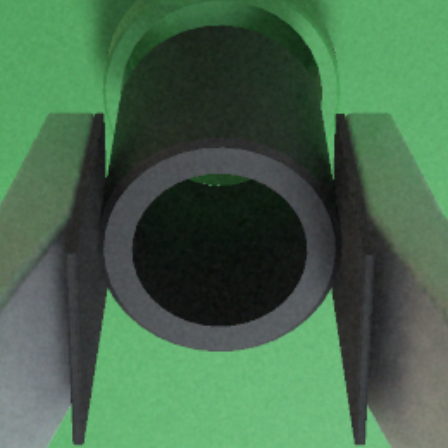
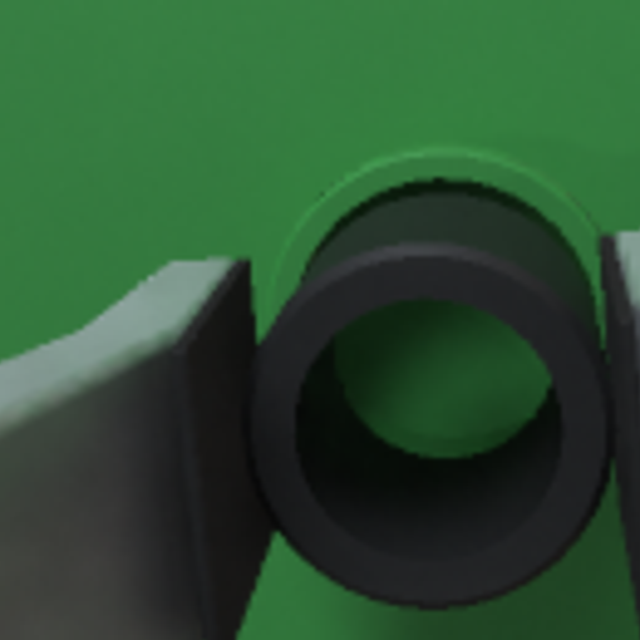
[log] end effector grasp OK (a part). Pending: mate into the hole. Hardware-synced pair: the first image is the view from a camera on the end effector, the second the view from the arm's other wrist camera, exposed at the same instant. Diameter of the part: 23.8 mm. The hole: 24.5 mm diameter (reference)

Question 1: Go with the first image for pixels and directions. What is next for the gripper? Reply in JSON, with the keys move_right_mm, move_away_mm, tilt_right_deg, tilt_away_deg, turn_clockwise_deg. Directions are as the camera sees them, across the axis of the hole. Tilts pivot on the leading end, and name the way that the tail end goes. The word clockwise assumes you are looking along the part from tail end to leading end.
{"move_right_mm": 0.2, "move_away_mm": 0.1, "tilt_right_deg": 0, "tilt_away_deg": 0, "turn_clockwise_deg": 0}

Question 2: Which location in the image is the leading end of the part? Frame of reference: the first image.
x=219, y=120

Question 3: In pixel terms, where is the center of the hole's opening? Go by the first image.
x=221, y=95

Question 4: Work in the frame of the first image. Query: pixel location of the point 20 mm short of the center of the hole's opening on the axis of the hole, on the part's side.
x=221, y=168

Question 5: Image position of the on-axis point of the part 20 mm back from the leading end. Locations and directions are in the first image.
x=219, y=200

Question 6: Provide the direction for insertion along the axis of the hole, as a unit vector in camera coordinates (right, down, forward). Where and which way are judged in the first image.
[0.00, -0.41, 0.91]

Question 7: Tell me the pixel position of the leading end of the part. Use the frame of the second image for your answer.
x=444, y=349

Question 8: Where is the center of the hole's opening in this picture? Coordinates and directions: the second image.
x=445, y=331

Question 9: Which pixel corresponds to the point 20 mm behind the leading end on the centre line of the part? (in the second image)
x=434, y=399

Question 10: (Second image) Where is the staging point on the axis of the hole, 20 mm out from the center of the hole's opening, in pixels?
x=435, y=377

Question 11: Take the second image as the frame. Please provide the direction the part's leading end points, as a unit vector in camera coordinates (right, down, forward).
[-0.11, -0.02, 0.99]

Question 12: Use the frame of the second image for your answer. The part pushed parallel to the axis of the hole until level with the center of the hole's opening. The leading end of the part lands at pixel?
x=447, y=332

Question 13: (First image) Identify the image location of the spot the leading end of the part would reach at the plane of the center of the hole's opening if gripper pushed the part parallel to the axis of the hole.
x=220, y=94
